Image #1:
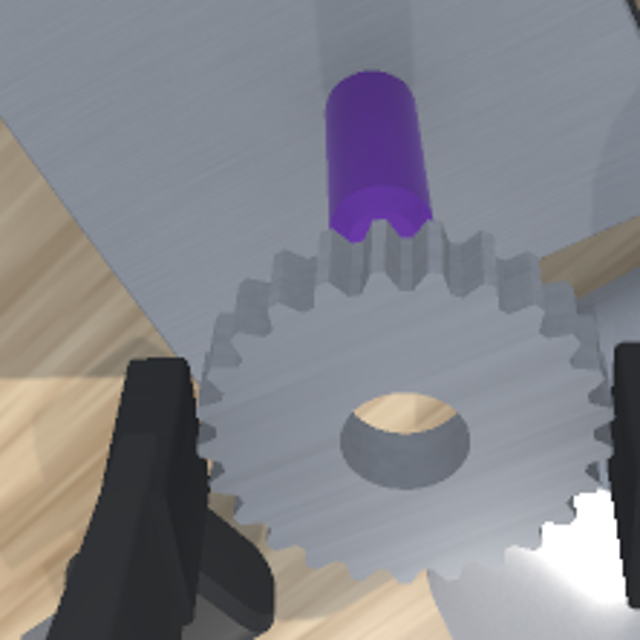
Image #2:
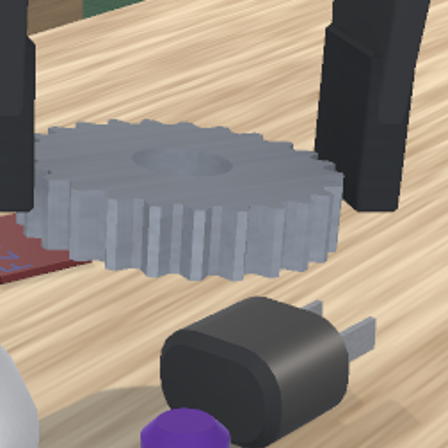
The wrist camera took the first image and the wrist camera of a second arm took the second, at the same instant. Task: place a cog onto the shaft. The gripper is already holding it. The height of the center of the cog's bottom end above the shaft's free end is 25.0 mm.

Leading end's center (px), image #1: [405, 386]
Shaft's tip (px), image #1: [382, 240]
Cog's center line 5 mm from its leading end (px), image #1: [405, 422]
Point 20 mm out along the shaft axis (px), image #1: [394, 354]
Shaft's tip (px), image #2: [185, 421]
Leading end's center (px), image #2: [178, 227]
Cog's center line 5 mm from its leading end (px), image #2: [181, 185]
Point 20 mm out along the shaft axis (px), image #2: [184, 268]
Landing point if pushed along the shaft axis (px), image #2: [179, 421]
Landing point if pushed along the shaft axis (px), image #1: [389, 240]
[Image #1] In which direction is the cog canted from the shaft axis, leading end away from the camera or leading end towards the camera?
Towards
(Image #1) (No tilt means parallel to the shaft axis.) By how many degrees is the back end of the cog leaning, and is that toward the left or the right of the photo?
4°, toward the left.
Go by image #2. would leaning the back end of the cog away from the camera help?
no
